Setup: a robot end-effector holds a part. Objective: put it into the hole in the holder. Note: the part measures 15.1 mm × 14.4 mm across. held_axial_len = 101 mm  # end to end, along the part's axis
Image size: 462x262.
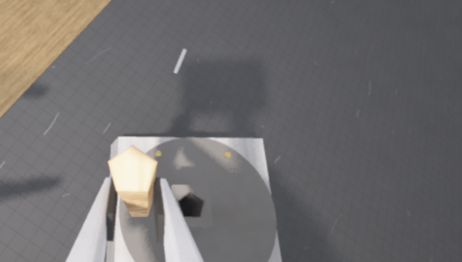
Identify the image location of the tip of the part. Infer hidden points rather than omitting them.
(139, 205)
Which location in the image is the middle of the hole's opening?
(191, 205)
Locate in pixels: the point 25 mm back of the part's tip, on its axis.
(138, 200)
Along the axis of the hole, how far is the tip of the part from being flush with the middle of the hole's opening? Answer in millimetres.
Unclear from nearly end-on: about 0 to 20 mm. A look from the side would settle it.
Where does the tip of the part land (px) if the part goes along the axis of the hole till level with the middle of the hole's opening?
(139, 206)
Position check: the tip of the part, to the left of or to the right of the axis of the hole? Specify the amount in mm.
32.6 mm left
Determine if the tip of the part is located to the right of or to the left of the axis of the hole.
Left
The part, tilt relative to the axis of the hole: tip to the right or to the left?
Right
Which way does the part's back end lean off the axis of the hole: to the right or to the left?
Left
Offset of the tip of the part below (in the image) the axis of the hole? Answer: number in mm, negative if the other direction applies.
0.8
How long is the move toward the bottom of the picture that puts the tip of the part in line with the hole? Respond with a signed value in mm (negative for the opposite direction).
-0.8
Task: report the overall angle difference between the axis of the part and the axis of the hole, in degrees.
2
